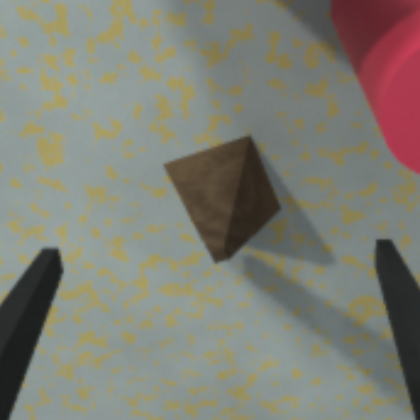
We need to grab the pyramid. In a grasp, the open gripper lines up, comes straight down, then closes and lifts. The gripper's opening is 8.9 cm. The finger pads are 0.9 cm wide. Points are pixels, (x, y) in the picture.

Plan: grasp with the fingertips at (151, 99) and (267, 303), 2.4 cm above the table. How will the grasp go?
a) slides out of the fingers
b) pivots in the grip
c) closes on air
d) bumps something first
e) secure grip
e
